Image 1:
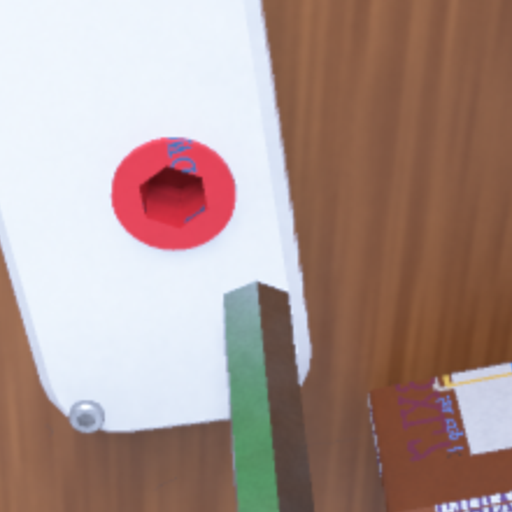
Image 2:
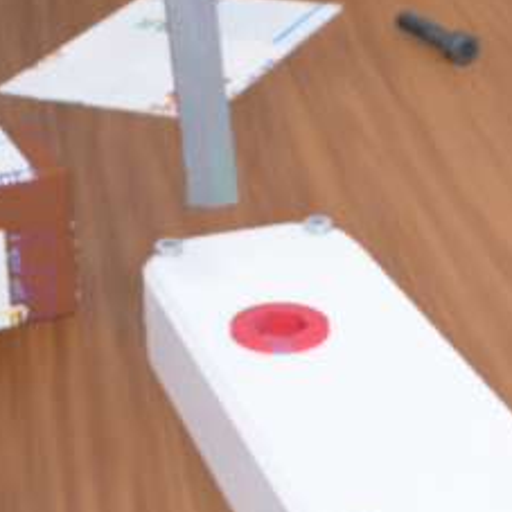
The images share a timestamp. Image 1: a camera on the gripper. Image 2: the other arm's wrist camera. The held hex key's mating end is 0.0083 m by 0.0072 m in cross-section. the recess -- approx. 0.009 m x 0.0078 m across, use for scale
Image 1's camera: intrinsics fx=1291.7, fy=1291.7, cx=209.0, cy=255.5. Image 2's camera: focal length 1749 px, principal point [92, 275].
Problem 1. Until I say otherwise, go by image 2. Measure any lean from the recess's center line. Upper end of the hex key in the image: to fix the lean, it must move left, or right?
right
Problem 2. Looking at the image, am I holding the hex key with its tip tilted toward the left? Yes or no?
No
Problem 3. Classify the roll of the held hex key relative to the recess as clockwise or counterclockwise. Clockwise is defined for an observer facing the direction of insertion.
clockwise
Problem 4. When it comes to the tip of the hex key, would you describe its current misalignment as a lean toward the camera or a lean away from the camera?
Toward
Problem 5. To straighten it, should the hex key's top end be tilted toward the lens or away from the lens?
Toward the lens, 15 degrees.
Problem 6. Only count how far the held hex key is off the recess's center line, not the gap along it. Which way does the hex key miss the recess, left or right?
left
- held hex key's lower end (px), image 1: [254, 301]
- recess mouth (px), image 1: [173, 197]
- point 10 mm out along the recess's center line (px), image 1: [171, 240]
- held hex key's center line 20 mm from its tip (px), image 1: [269, 455]
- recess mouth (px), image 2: [279, 324]
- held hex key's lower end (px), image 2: [212, 203]
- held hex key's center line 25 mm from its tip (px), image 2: [193, 33]
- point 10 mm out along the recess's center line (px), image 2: [279, 264]
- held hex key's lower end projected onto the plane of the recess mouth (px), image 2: [215, 323]
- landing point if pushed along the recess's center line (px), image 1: [250, 210]
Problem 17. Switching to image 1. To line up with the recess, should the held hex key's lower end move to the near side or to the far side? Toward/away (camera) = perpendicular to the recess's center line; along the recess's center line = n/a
near side
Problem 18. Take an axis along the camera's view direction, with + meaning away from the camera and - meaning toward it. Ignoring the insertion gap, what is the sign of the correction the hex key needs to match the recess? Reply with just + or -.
-
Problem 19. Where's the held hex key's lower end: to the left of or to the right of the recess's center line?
right
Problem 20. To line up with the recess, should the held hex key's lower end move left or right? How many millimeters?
left, 9.4 mm
